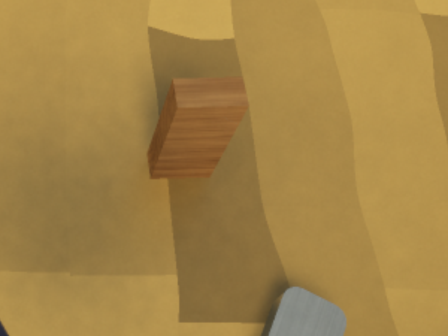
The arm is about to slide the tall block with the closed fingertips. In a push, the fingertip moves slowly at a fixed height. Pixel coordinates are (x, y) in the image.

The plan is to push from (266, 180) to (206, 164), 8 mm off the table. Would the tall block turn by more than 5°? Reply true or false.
false

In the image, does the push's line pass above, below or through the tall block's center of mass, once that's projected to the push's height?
Through it

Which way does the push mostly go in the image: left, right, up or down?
left
